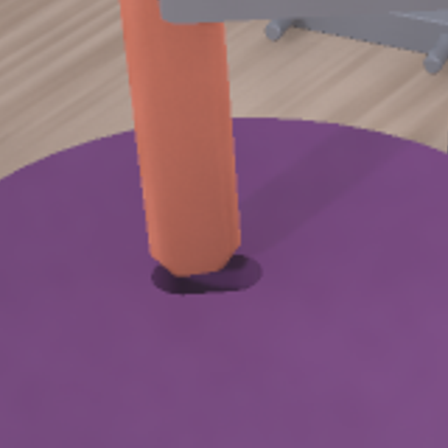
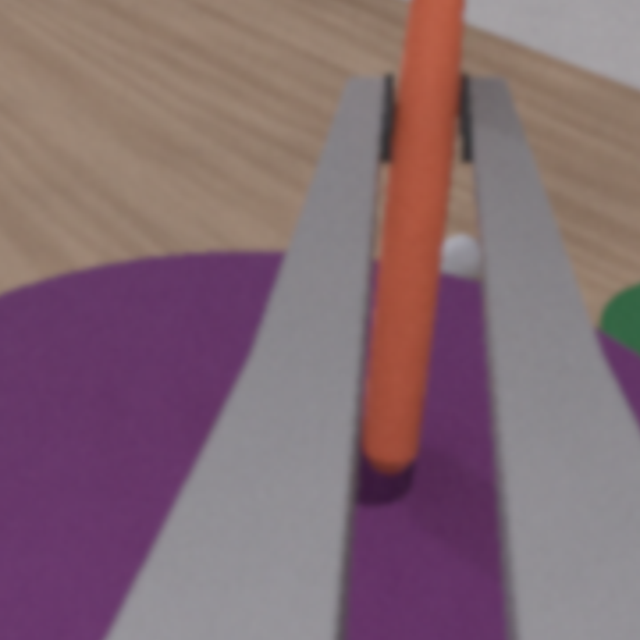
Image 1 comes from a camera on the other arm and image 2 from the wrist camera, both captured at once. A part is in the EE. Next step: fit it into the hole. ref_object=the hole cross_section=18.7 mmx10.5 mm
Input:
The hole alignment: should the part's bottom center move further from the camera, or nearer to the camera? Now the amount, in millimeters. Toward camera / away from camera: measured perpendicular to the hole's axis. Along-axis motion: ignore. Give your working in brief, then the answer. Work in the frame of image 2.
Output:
Image 2: bottom at [388, 453], hole at [372, 460]
Image 1: bottom at [197, 266], hole at [206, 274]
Let g be the gap along the axis, d the offset away from image 2's camera, and s the offset to the right in image 2
s ≈ 1.9 mm
In image 2 it looks 1.1 mm out along the axis: 0.79 g + 0.62 d = 1.1
In image 1 it looks -1.5 mm across the axis (right is positive): -0.99 d - 0.12 s = -1.5
Solving: g = 0.4 mm, d = 1.3 mm
Answer: nearer, 1.3 mm

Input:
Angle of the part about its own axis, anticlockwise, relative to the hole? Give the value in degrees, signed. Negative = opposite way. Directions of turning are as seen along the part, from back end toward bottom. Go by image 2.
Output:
+4

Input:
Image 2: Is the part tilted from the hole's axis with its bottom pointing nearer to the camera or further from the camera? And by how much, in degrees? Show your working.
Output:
Bottom at [388, 453]
50 mm back along its center line: [428, 90]
If it were straight, that would be at [411, 96]
The difference has a component of 8.0 px further from the camera
At about 3.3 px/mm, that's 8.0 / 3.3 = 2.4 mm
Its back end leans asin(2.4 / 50) = 3° that way, so its bottom points nearer to the camera
Answer: nearer, 3°

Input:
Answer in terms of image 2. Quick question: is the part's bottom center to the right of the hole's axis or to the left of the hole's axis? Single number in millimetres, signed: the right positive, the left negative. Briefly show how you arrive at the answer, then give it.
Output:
Bottom at [388, 453], hole at [372, 460]
Gap along the axis ≈ 0.3 mm
Pushed straight in, it lands at [388, 455]
Its miss has a component of 14.8 px to the right
Scale that way ≈ 7.88 px/mm
Offset = 14.8 / 7.88 = 1.9 mm
Answer: +1.9

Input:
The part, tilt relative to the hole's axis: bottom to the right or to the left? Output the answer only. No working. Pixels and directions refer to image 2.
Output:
left

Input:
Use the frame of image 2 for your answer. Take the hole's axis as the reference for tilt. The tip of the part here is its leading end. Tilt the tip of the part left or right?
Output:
Right
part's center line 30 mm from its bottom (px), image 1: [180, 99]
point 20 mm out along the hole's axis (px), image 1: [203, 167]
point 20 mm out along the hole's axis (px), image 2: [380, 331]
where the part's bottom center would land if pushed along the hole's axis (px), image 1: [197, 268]

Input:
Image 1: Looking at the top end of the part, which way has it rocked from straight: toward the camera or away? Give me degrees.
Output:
Away from the camera, 2°
